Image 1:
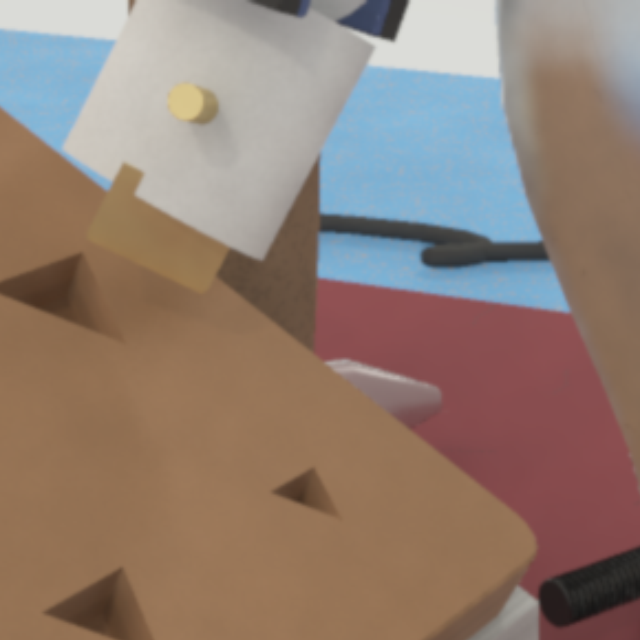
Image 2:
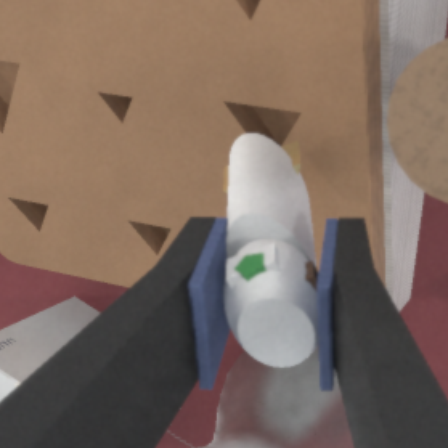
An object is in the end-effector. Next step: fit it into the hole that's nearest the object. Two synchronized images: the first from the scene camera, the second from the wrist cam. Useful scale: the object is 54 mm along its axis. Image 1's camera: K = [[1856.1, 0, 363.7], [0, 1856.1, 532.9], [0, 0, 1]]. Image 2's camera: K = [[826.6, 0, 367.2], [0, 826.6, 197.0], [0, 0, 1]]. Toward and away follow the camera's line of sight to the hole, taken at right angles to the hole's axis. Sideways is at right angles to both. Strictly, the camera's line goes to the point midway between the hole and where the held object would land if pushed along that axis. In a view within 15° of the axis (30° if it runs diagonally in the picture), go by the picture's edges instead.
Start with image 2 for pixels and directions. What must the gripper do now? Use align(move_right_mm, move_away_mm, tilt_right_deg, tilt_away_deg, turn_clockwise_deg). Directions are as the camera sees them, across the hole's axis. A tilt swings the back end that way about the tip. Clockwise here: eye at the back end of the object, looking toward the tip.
align(-6.5, -2.2, -17, 19, 17)
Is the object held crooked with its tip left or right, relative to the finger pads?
Left
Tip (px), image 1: (135, 256)
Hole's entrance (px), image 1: (64, 293)
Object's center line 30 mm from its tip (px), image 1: (245, 44)
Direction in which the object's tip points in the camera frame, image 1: [-0.48, 0.85, 0.20]
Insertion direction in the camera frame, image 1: [-0.38, 0.71, 0.59]
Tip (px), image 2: (269, 170)
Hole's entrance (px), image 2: (264, 127)
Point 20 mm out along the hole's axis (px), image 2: (228, 179)
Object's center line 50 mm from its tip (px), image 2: (276, 316)
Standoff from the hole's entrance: 8.7 mm
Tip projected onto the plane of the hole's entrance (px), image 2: (283, 148)
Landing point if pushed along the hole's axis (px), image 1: (115, 309)
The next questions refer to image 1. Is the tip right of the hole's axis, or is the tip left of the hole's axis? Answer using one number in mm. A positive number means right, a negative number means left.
6.8
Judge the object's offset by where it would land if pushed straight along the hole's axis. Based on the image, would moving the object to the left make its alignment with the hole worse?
No
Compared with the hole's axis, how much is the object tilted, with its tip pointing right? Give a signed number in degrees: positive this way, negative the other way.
-7
